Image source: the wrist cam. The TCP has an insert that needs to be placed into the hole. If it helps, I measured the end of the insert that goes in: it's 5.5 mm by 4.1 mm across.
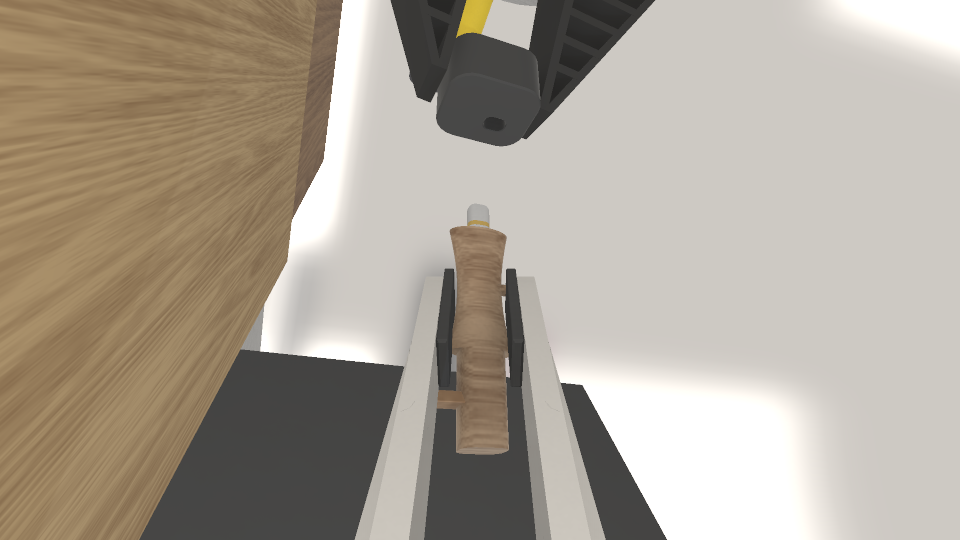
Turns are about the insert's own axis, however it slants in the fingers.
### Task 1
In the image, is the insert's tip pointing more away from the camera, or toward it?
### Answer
away
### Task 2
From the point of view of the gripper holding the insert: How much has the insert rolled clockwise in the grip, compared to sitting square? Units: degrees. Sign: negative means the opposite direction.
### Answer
18
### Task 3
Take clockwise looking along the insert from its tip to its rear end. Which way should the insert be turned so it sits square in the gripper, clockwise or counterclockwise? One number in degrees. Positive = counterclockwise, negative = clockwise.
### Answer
-18
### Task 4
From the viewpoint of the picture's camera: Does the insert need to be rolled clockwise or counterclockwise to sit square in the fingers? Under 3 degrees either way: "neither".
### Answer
counterclockwise
